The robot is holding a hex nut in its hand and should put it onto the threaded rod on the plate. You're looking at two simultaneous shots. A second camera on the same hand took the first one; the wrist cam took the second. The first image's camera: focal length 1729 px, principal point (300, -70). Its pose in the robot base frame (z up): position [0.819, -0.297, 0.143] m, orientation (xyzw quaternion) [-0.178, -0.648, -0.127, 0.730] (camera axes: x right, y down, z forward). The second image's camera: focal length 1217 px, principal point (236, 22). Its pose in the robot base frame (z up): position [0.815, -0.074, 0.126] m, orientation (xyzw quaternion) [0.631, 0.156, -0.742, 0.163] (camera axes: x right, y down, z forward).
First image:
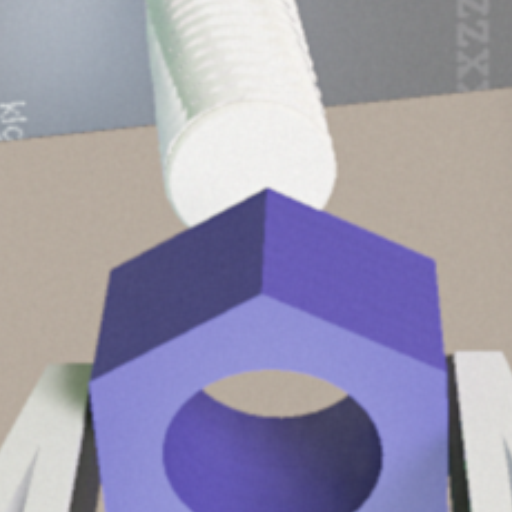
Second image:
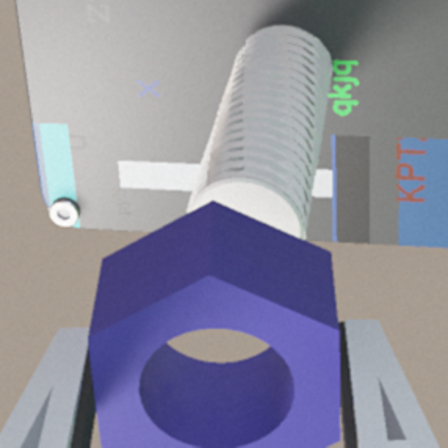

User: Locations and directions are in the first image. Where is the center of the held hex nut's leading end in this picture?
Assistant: (277, 338)
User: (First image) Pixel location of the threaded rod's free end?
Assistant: (251, 178)
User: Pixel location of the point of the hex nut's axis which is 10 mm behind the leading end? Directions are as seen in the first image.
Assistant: (274, 405)
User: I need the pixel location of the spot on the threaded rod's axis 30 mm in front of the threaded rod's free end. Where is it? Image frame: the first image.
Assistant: (283, 347)
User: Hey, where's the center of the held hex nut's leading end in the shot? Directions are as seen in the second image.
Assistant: (219, 306)
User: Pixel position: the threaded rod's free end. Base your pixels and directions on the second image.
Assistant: (244, 229)
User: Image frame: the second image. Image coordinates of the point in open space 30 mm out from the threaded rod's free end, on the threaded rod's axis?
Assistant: (213, 356)
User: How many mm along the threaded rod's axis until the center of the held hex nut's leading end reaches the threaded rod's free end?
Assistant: 23.9 mm
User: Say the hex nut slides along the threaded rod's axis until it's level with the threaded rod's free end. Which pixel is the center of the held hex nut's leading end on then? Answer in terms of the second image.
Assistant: (243, 210)
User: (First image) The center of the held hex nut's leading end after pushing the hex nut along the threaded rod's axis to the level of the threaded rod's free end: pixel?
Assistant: (252, 205)
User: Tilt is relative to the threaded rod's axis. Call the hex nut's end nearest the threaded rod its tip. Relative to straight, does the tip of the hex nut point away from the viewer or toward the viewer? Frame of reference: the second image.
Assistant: away
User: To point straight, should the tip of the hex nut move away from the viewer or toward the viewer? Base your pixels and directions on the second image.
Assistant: toward
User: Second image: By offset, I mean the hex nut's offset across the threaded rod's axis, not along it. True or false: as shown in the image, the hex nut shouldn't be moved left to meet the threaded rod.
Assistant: True
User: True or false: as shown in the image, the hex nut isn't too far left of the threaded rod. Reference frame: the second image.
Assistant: False
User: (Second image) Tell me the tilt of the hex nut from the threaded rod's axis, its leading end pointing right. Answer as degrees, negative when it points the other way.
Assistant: -8
